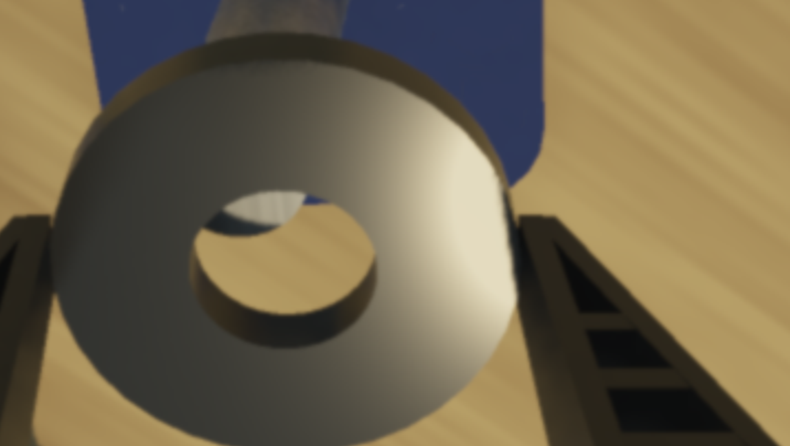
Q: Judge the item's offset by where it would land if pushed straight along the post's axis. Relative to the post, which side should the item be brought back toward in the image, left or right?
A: Left
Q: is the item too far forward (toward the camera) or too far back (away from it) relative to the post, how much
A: too far back, 2.1 mm
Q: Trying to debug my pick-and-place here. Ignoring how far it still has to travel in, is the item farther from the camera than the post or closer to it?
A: Farther
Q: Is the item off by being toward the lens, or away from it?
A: Away from the lens, 2.1 mm.
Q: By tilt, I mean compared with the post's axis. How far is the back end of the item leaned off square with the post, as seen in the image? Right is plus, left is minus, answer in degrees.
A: 5.0°
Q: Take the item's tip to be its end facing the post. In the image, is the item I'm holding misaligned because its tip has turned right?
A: No
